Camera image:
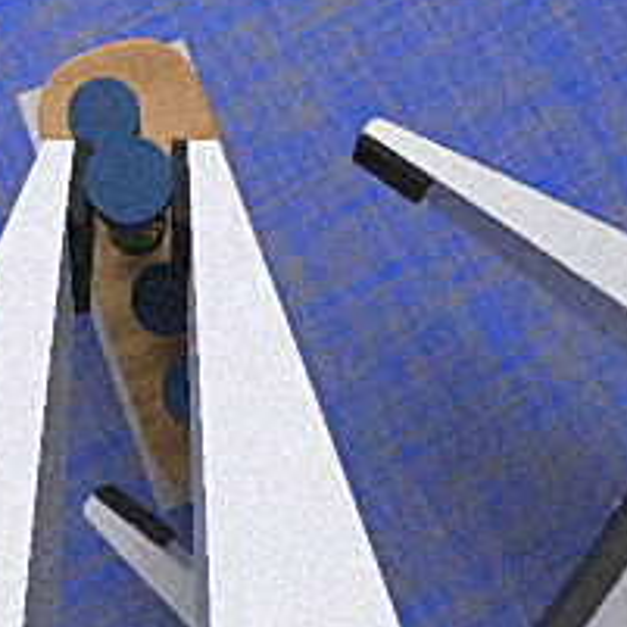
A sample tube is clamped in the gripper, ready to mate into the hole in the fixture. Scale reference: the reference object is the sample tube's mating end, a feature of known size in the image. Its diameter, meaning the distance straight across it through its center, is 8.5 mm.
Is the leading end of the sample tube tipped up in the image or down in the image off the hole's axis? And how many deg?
0 deg

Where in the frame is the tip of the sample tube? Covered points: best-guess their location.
(135, 223)

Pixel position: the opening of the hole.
(137, 225)

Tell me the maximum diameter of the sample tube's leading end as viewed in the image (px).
48

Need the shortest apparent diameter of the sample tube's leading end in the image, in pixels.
48

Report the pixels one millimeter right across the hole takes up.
6.2

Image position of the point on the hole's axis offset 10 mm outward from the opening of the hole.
(137, 218)

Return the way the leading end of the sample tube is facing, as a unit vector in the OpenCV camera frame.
[0.00, 0.14, 0.99]

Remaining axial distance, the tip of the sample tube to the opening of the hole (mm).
Can't tell exactly when looking along the axis: probably 0 to 13 mm. A side view would help.

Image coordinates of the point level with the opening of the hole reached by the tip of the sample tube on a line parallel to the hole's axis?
(135, 225)

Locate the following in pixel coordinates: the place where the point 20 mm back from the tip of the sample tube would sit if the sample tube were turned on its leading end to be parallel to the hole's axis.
(133, 208)

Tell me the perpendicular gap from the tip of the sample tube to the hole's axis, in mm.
0.4
